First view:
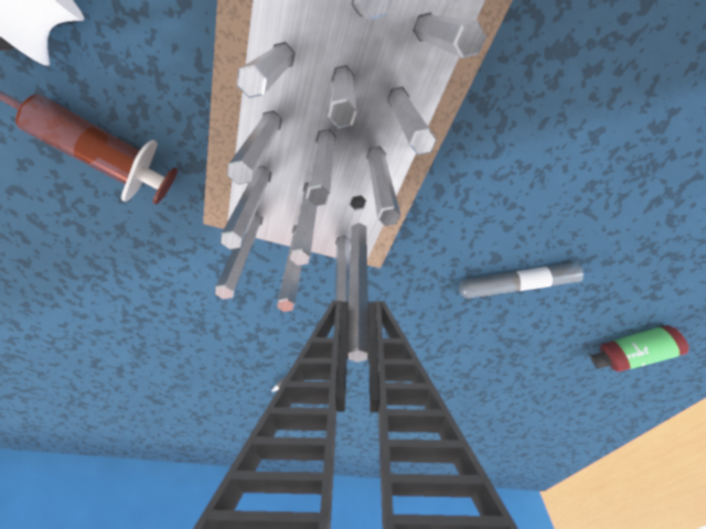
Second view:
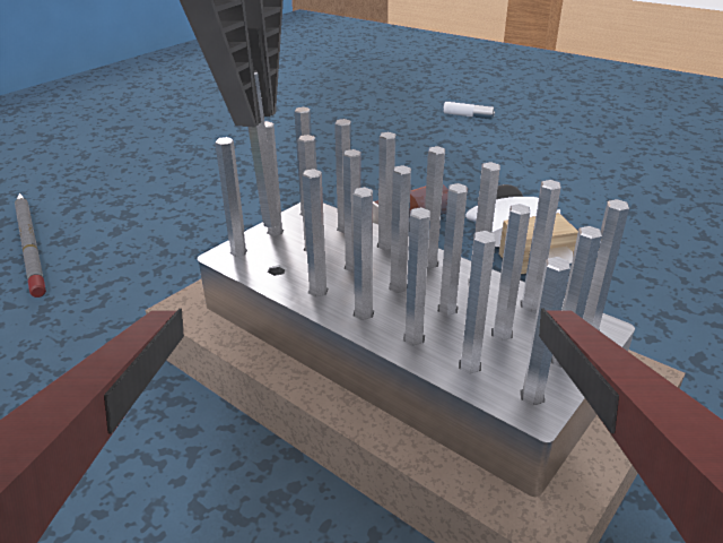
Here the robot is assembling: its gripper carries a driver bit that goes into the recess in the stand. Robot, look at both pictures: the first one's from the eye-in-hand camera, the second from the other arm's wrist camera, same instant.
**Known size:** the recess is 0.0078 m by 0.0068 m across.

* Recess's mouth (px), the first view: (358, 203)
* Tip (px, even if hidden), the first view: (359, 228)
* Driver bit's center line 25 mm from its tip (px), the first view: (358, 268)
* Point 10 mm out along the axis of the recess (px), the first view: (359, 213)
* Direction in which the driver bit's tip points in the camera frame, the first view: [0.02, -0.68, 0.73]
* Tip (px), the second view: (271, 224)
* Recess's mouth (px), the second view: (276, 270)
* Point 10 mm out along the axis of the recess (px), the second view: (274, 250)
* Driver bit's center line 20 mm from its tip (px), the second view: (264, 180)
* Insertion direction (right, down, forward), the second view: [0.01, 0.83, 0.56]
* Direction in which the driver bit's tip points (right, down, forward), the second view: [0.07, 0.86, 0.50]
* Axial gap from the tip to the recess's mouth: 23 mm
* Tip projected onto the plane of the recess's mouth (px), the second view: (275, 269)
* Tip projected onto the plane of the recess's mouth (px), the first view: (357, 204)

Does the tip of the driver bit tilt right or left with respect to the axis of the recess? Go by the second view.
Right

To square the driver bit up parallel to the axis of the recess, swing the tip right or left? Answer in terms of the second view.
Left

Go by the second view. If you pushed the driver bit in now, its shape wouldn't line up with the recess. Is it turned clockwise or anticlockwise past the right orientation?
It's turned anticlockwise past it.

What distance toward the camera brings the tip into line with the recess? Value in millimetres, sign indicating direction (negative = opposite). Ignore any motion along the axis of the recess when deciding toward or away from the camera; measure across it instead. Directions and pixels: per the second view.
1

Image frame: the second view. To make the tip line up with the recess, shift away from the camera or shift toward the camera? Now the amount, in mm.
1 mm toward

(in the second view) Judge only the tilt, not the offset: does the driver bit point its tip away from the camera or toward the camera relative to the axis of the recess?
Toward

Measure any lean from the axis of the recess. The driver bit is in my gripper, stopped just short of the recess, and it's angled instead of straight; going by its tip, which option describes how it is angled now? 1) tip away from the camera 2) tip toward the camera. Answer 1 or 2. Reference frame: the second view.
2
